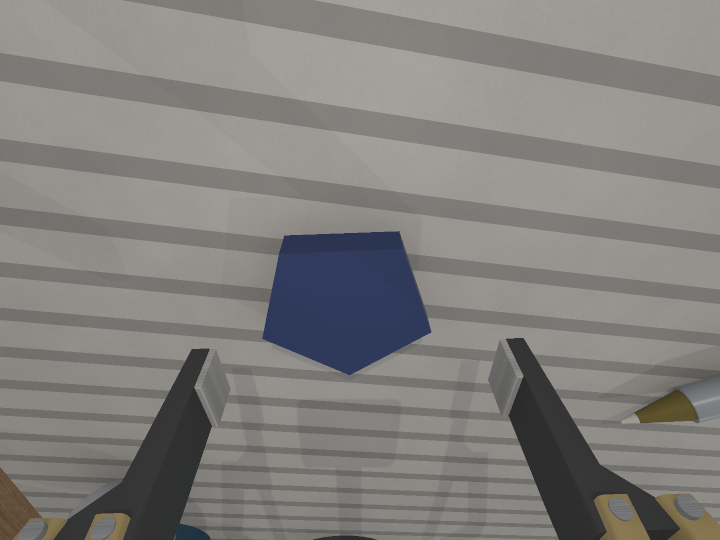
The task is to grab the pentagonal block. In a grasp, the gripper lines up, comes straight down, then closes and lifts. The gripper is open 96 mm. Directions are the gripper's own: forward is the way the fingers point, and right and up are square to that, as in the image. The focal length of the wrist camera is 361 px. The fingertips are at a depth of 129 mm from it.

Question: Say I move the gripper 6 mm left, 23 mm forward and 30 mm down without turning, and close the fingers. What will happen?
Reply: A finger catches its edge, and pushes it aside.
